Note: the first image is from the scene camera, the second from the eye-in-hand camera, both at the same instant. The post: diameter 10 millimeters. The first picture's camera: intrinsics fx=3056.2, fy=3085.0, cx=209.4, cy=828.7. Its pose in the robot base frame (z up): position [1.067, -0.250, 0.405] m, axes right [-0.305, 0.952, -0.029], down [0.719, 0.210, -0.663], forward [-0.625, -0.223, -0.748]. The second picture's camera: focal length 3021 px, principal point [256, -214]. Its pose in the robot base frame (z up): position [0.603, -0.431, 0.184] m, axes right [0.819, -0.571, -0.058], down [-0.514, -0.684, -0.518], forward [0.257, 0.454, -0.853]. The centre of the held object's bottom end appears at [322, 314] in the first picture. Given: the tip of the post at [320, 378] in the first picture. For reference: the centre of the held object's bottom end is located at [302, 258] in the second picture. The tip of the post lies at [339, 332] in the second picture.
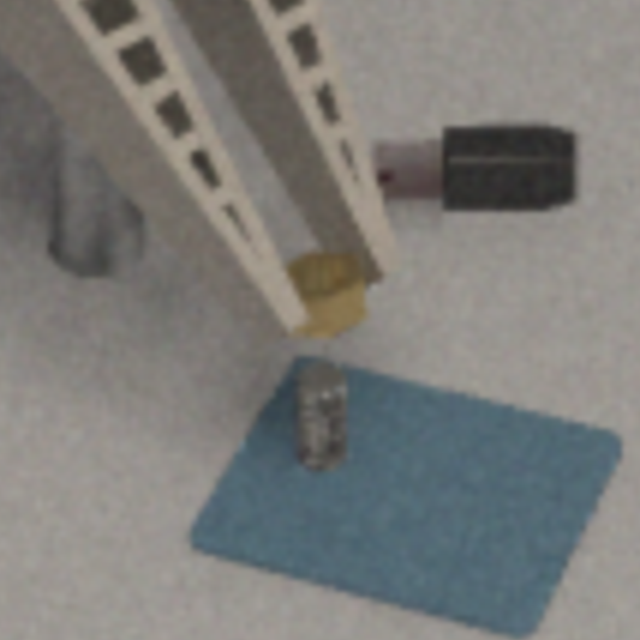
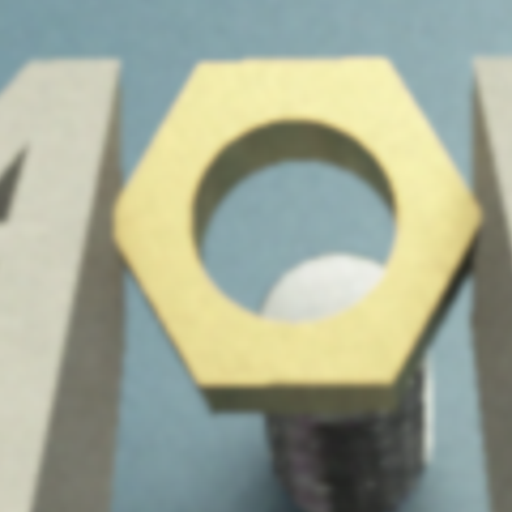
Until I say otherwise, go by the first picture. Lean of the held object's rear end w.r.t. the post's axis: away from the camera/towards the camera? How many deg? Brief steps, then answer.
Lower end at [322, 314]
10 mm back along its center line: [316, 267]
If it were straight, that would be at [322, 271]
The difference has a component of 4.3 px away from the camera
At about 3.42 px/mm, that's 4.3 / 3.42 = 1.3 mm
Its rear end leans asin(1.3 / 10) = 7° that way, so its lower end points towards the camera
Answer: away, 7°
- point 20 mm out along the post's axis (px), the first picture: [320, 294]
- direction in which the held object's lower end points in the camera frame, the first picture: [0.12, 0.75, 0.65]
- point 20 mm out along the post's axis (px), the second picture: [325, 187]
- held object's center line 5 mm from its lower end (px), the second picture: [297, 235]
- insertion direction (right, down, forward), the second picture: [0.06, 0.52, 0.85]
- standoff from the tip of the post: 13.8 mm
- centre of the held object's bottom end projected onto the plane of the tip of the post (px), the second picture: [313, 354]
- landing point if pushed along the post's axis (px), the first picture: [322, 371]
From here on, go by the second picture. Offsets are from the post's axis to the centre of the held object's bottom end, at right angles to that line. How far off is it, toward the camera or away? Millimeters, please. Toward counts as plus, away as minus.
+1.1 mm
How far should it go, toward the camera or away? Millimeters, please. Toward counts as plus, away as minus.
-1.1 mm
